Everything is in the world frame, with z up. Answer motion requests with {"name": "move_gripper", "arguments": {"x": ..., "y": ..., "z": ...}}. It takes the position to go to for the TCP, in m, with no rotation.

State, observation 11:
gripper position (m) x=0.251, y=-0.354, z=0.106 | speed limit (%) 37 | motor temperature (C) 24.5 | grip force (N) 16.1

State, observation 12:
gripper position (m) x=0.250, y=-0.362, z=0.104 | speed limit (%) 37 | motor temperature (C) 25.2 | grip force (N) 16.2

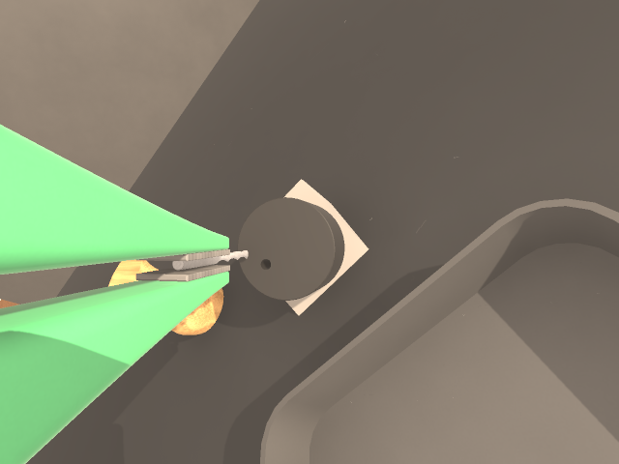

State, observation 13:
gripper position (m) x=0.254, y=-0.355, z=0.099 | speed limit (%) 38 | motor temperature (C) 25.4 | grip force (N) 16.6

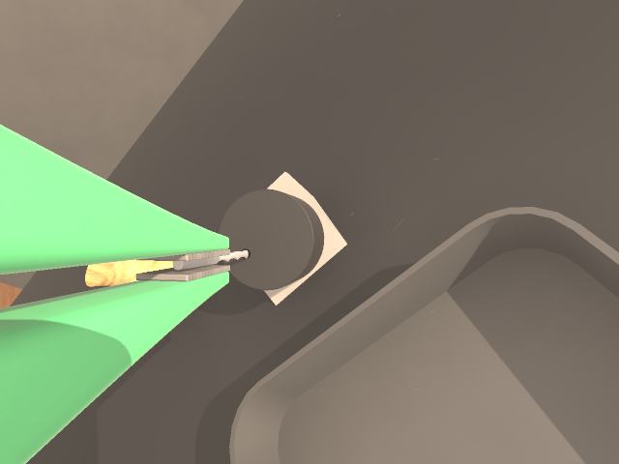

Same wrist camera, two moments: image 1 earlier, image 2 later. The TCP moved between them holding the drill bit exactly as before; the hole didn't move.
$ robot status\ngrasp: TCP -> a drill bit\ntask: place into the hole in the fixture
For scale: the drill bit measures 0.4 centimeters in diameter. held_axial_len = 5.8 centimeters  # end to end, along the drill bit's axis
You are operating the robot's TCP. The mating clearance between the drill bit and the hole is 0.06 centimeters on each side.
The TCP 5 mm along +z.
{"name": "move_gripper", "arguments": {"x": 0.254, "y": -0.355, "z": 0.104}}

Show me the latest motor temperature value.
25.4 C
